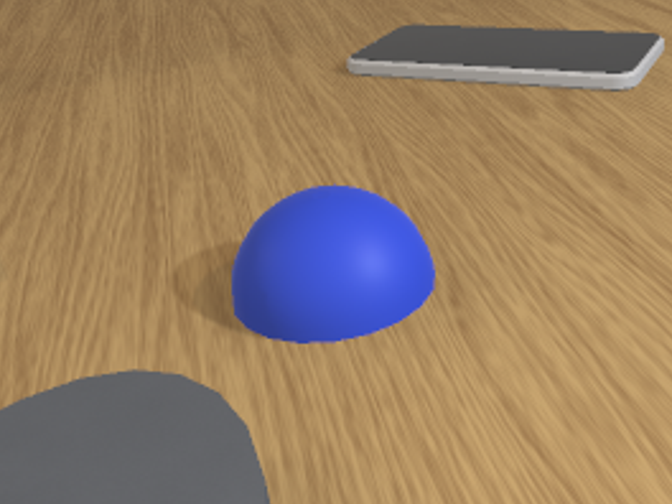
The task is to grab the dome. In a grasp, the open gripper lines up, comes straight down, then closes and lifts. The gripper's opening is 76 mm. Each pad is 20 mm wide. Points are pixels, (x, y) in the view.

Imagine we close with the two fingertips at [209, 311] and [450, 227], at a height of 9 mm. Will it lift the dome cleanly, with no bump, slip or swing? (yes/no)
yes
